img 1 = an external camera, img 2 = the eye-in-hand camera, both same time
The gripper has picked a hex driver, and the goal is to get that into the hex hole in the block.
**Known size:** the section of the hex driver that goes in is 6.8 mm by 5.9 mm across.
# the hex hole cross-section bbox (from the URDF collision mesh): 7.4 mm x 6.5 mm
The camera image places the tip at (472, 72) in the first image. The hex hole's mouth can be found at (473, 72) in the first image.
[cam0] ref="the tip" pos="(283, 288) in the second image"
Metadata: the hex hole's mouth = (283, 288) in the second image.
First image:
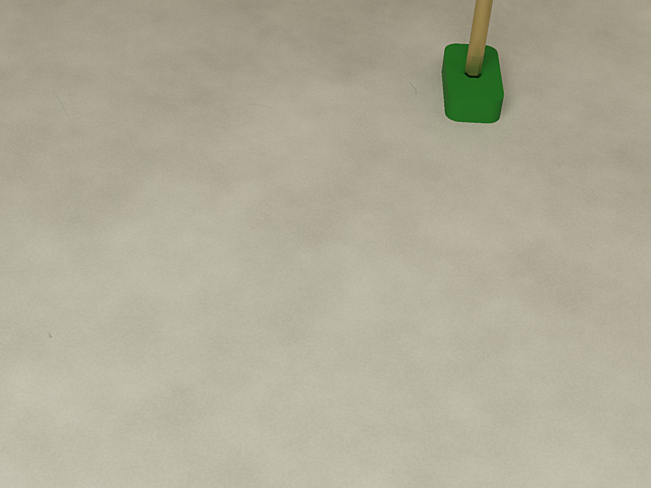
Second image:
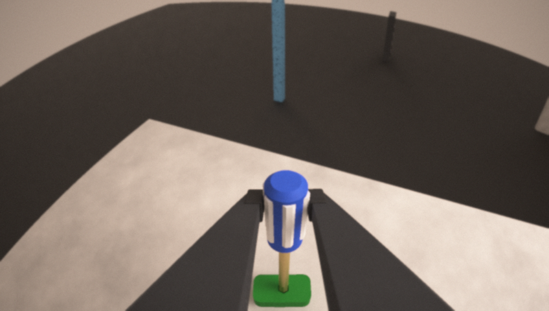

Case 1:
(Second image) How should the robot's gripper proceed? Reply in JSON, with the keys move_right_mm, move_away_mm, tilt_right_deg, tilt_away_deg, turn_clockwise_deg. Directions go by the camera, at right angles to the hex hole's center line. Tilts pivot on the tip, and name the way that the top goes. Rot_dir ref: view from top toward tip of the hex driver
{"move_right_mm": 0.0, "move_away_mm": 0.2, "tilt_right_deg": 0, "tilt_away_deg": 0, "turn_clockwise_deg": 0}
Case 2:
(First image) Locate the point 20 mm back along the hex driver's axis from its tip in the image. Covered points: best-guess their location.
(479, 31)
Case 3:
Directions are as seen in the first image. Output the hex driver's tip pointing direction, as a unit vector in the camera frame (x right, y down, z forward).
[-0.04, 0.73, 0.68]
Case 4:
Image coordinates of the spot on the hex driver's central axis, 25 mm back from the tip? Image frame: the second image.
(283, 274)
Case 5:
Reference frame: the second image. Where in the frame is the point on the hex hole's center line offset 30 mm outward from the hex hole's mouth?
(283, 270)
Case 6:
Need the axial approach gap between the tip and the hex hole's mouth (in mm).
0.2
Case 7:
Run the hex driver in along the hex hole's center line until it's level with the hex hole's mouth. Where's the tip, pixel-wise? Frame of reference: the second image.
(283, 288)
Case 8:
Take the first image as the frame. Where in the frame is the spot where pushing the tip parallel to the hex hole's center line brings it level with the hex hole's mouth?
(472, 72)
